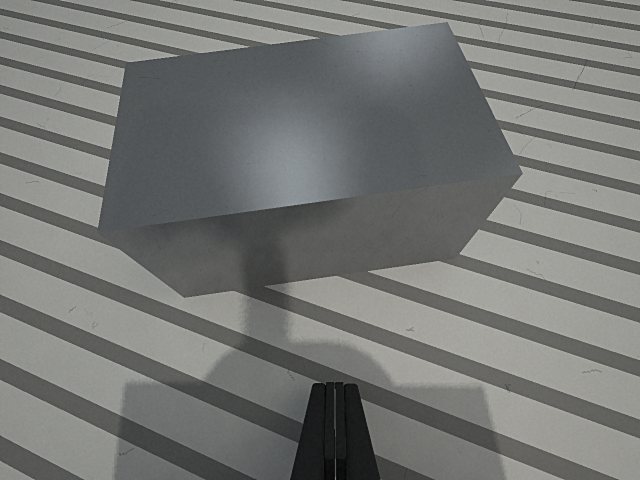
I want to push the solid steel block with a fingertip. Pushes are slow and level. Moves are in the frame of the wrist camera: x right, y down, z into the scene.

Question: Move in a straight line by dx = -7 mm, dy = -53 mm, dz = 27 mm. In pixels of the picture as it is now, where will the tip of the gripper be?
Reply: (314, 221)

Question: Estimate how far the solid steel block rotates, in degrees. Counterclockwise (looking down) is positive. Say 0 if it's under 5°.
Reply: 0
